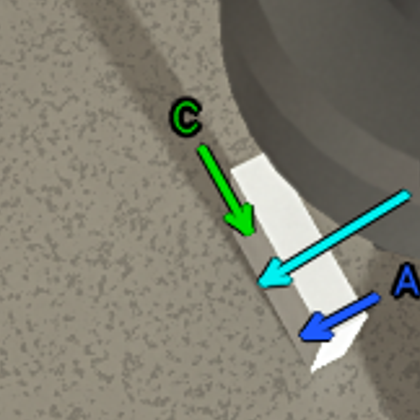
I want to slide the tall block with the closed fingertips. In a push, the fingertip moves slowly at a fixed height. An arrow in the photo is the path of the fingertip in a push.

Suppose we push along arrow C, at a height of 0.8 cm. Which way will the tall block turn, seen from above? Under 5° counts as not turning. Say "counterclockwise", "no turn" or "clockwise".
no turn
